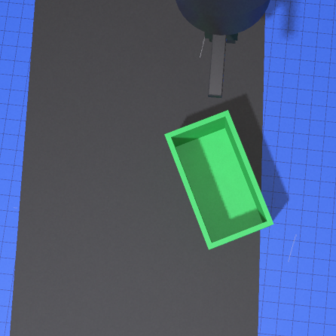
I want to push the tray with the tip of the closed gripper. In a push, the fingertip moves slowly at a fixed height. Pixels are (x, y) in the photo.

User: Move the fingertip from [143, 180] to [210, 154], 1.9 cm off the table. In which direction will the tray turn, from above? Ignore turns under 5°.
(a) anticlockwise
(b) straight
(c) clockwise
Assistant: c
